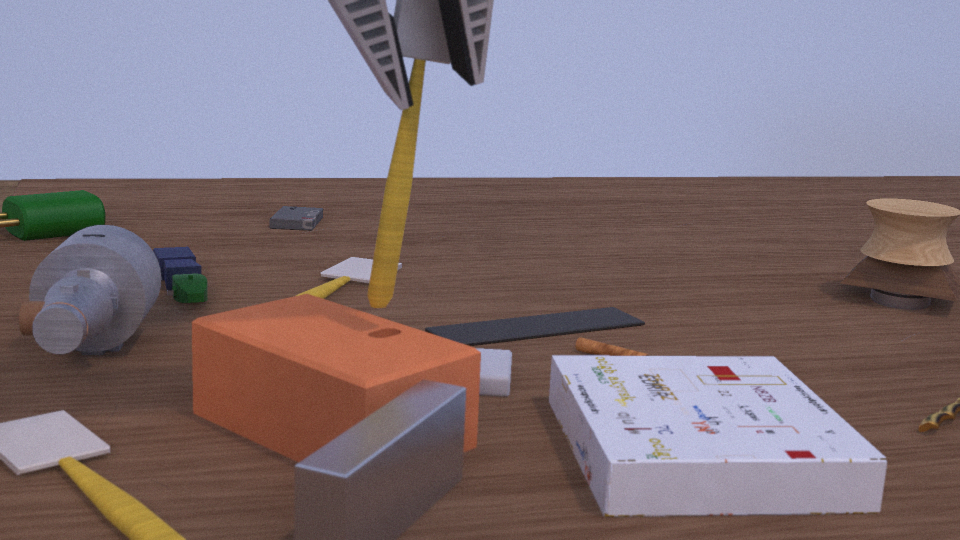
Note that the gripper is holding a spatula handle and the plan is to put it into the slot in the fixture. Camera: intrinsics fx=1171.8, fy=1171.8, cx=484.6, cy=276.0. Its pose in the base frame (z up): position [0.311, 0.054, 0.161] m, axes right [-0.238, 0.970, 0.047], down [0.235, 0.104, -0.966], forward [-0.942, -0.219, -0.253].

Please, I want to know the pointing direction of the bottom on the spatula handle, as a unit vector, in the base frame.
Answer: [0.10, -0.11, -0.99]
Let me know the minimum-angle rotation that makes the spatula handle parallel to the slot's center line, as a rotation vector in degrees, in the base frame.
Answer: [7, 6, 0]
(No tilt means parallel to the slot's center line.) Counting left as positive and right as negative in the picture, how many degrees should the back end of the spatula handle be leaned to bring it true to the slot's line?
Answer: 8°
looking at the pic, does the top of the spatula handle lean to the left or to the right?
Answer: right
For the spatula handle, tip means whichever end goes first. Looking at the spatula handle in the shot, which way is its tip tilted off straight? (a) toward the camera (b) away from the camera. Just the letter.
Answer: a
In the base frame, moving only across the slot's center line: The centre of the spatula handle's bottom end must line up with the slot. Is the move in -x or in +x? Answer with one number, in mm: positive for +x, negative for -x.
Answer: 1.8
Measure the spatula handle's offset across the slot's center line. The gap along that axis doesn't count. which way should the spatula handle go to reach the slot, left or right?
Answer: right
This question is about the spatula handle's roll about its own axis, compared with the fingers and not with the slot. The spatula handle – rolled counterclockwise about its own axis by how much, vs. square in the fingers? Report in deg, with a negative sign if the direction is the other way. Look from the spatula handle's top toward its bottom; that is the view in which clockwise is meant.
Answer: 34
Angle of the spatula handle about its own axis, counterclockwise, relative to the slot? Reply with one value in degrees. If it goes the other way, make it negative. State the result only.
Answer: 3
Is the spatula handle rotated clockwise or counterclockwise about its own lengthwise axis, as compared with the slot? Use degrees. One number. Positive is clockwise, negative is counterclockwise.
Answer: -3
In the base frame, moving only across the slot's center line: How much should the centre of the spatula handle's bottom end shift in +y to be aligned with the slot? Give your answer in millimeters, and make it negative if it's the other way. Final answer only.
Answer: 3.2
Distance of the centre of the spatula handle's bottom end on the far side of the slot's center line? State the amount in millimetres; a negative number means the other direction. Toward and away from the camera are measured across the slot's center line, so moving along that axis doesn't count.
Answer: 2.8
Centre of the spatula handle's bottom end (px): x=378, y=306
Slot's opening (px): x=384, y=333
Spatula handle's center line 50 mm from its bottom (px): x=402, y=165
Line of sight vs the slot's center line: 72°
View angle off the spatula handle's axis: 77°
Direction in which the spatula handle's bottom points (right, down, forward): [-0.18, 0.97, 0.18]
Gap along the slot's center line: 8.8 mm
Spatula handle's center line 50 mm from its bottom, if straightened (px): x=381, y=164
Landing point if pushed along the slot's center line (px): x=377, y=330
